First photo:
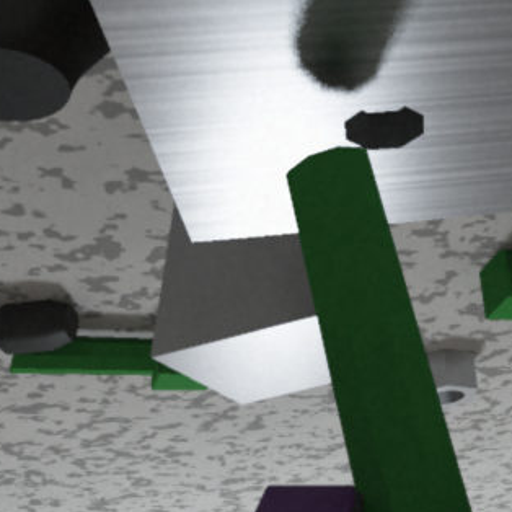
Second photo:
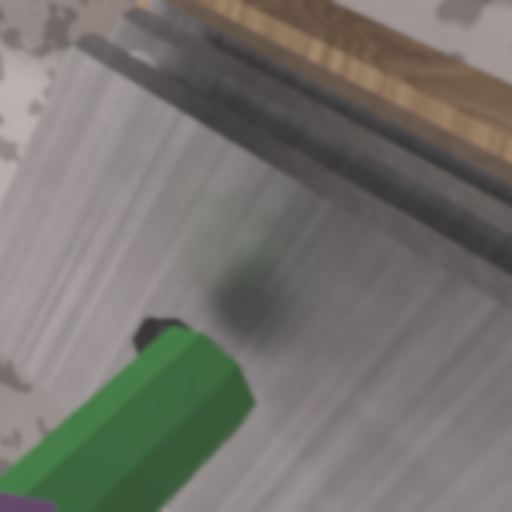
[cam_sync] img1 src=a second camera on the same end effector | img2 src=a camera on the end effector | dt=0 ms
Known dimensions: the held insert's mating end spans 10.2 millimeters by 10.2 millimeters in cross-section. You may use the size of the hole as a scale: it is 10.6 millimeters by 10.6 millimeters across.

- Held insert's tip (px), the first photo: [327, 163]
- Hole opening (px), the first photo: [384, 127]
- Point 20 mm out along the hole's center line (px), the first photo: [393, 275]
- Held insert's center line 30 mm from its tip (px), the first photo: [395, 431]
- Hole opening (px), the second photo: [177, 359]
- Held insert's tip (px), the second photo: [209, 370]
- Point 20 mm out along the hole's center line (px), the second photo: [108, 465]
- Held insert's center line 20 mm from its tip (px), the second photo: [91, 483]
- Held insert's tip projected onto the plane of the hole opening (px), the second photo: [228, 338]
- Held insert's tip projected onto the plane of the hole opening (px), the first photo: [327, 119]
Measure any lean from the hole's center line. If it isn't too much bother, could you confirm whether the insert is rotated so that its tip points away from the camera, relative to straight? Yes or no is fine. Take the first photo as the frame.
No
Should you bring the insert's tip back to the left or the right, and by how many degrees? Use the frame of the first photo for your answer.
The right, 13°
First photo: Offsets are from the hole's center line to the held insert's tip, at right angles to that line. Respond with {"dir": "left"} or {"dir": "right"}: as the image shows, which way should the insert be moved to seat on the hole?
{"dir": "right"}
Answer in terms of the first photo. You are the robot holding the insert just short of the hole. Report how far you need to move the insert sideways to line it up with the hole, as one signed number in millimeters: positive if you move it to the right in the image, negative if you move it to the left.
+7.5 mm
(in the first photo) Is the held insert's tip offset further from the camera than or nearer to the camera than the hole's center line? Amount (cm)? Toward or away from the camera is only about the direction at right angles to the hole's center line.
Nearer, 0.27 cm
